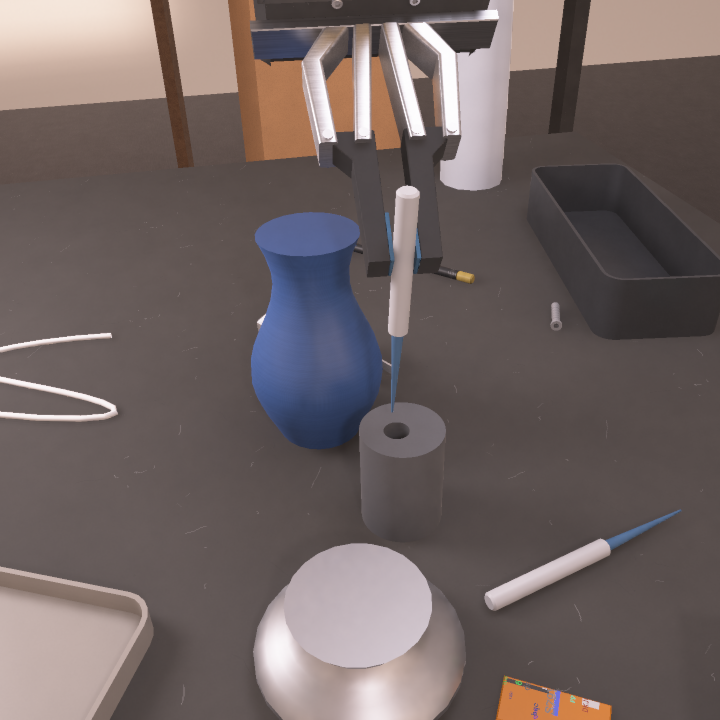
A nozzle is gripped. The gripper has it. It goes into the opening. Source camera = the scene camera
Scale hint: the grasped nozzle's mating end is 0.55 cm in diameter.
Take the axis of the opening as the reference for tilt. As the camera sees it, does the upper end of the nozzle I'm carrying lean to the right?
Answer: Yes
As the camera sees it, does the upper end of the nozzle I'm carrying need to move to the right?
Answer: No
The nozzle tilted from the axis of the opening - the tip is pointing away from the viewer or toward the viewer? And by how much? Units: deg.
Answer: away, 8 degrees
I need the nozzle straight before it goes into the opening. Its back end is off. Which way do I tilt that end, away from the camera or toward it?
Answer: Away from the camera.
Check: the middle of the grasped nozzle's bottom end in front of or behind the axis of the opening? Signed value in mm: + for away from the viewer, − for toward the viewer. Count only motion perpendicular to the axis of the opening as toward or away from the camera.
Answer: 5.2
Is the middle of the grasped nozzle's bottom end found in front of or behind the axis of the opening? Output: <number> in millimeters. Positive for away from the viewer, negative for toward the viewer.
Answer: 5.2
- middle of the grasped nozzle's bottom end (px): (392, 411)
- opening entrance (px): (396, 430)
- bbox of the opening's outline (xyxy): [383, 422, 409, 439]
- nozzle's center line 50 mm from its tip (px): (397, 334)
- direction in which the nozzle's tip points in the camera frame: [-0.02, 0.74, 0.68]
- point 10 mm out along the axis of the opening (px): (396, 414)
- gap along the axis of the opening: 7.5 mm
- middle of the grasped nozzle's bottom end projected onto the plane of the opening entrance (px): (392, 423)
